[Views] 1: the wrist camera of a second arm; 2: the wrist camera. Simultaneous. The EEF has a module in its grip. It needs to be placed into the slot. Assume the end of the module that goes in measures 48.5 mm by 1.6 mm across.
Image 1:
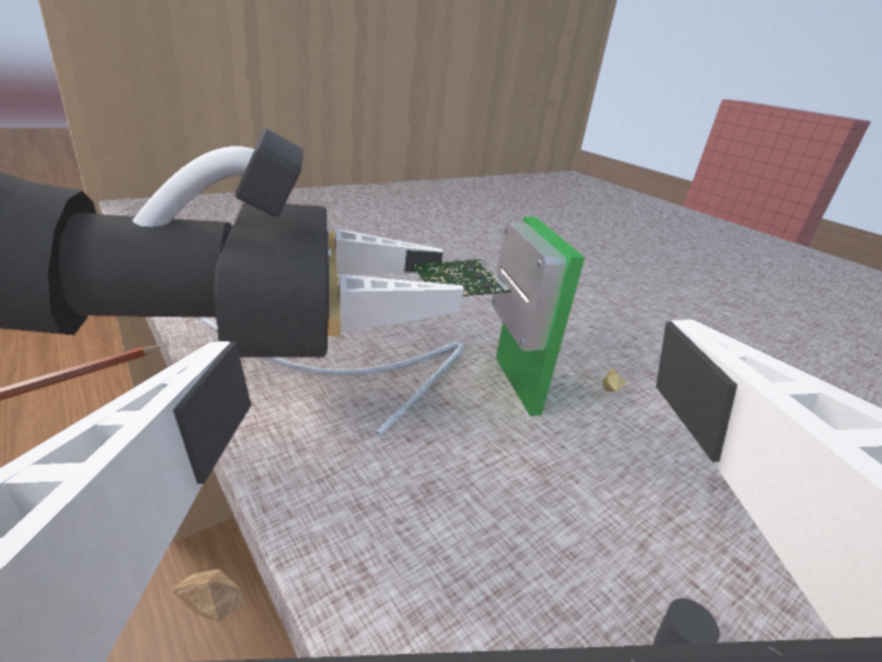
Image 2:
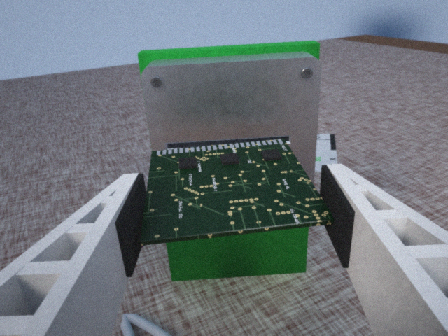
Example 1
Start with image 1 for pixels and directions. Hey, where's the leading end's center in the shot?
[495, 274]

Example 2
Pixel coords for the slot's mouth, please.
[513, 282]

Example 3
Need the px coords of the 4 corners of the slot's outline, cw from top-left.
[501, 265], [528, 298], [527, 301], [500, 268]

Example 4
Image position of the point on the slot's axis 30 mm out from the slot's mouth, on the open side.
[470, 282]

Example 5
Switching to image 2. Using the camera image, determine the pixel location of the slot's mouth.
[228, 143]

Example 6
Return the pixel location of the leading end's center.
[219, 146]

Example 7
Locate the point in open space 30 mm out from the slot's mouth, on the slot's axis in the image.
[232, 177]

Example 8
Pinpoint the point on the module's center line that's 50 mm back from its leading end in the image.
[240, 232]

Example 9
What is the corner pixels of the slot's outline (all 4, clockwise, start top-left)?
[166, 144], [289, 136], [289, 141], [167, 149]

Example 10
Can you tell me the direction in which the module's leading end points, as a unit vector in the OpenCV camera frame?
[-0.12, -0.48, 0.87]

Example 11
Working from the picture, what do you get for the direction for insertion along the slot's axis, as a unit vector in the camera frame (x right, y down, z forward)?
[-0.04, -0.44, 0.90]

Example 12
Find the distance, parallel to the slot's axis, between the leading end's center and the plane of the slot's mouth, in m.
0.0121 m

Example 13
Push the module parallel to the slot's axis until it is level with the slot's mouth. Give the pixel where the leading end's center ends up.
[218, 134]

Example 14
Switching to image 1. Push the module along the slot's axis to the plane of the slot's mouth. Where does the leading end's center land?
[512, 274]

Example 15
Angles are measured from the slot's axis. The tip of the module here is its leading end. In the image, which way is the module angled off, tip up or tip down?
Tip up

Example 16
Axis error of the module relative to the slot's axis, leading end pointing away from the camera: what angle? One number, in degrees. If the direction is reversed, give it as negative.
3

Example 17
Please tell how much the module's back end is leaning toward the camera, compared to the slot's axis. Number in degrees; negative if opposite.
3

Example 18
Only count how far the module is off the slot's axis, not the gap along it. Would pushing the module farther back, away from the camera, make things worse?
Yes

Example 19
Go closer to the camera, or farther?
Closer.

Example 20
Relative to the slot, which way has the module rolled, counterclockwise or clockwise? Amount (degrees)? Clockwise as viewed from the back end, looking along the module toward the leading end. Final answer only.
0°

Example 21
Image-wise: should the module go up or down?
Down

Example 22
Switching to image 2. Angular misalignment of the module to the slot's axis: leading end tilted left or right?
Left

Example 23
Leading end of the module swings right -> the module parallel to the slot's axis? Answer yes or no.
Yes

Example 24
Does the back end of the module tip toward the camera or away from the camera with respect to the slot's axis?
Away

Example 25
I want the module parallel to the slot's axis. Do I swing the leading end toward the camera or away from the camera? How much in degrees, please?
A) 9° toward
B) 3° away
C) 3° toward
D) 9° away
B
